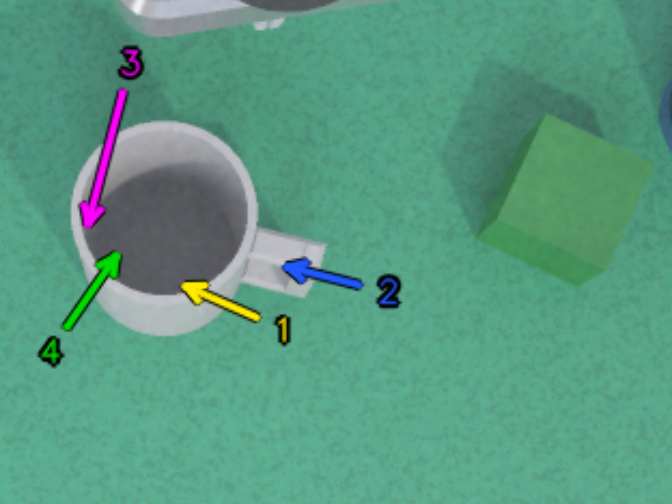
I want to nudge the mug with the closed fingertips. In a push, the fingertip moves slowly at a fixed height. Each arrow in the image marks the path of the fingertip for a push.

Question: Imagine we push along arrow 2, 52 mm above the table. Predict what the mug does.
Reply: It slides along with almost no turn.
